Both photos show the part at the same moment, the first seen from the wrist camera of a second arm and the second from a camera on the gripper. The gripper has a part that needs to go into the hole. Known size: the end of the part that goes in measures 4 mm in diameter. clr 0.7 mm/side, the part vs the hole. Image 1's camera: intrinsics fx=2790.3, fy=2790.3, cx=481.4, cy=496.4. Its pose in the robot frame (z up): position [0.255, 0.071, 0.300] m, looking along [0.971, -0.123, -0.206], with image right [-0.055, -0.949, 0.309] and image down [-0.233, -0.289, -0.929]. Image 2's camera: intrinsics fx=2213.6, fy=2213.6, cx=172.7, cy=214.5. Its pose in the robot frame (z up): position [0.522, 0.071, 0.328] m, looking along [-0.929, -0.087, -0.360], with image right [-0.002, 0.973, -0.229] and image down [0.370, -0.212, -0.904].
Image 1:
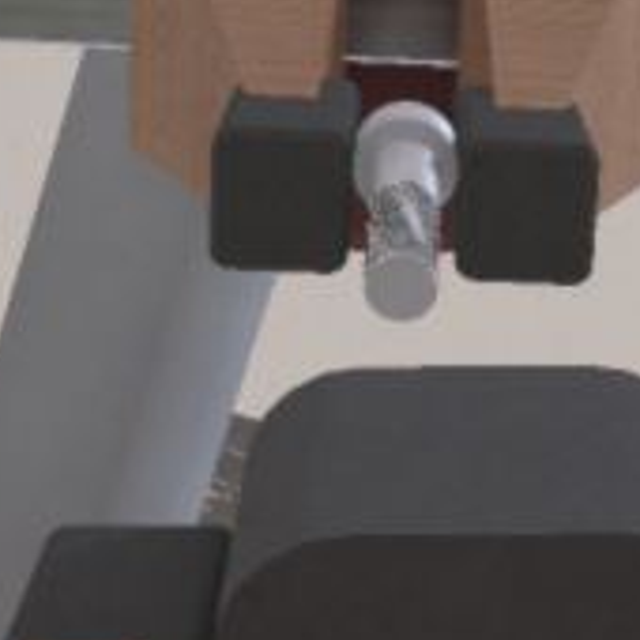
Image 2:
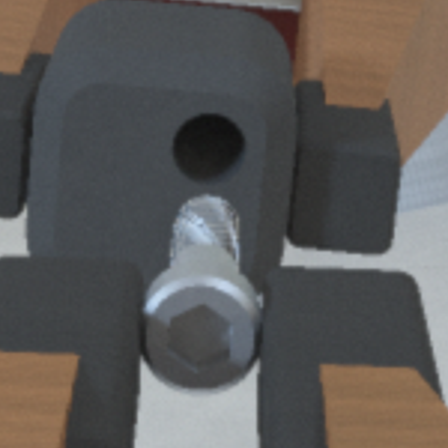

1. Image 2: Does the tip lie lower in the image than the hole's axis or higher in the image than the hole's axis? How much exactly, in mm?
1.8 mm higher

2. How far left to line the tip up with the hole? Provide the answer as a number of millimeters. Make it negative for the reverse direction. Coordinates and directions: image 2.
0.2

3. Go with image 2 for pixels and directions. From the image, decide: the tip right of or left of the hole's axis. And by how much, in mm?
0.2 mm right

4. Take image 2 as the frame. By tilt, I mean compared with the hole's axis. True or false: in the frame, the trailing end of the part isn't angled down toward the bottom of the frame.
True

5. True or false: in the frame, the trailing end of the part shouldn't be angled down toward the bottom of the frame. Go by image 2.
False

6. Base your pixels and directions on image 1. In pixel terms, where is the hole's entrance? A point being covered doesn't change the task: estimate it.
(396, 496)

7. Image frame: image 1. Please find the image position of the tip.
(400, 288)

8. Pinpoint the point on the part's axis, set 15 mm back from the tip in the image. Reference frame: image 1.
(403, 203)

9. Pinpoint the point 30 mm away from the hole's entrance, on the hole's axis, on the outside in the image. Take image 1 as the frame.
(401, 306)

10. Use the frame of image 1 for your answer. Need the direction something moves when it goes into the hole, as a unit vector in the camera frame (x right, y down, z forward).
[0.02, 0.33, -0.94]

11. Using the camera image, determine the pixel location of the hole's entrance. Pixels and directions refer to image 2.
(209, 149)

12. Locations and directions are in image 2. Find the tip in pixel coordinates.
(206, 226)

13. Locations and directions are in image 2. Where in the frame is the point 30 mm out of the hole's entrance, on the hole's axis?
(203, 269)

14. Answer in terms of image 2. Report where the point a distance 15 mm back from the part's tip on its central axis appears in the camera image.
(203, 285)

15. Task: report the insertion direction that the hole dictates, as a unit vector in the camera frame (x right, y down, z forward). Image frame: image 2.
[0.03, -0.27, 0.96]

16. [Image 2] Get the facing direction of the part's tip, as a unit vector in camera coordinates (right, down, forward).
[0.03, -0.21, 0.98]

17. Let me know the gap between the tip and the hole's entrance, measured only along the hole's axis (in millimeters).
26.9

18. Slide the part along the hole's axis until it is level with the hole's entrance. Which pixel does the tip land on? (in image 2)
(211, 125)

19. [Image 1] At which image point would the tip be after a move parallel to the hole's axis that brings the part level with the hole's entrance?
(396, 455)
